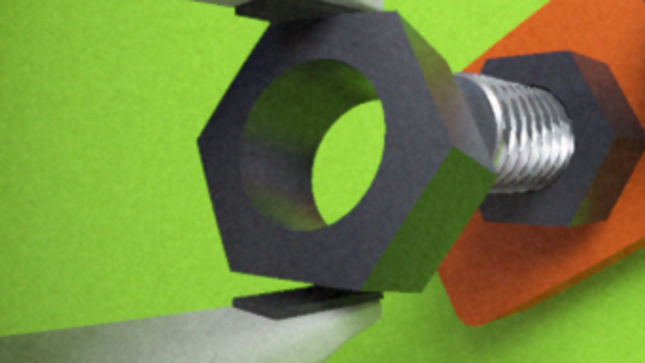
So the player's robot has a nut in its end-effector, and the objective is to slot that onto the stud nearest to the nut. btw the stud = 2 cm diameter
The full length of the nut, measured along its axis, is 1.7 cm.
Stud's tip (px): (450, 132)
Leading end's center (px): (373, 171)
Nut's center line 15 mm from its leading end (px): (316, 146)
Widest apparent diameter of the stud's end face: 114 px
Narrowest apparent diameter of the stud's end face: 88 px
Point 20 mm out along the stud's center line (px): (357, 125)
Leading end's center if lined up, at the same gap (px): (379, 126)
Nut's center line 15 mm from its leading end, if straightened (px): (287, 170)
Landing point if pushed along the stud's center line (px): (444, 171)
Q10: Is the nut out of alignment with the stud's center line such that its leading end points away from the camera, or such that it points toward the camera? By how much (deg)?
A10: Away, 17°
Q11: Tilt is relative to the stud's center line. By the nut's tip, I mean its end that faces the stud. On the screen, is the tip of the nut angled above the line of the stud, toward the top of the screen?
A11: No
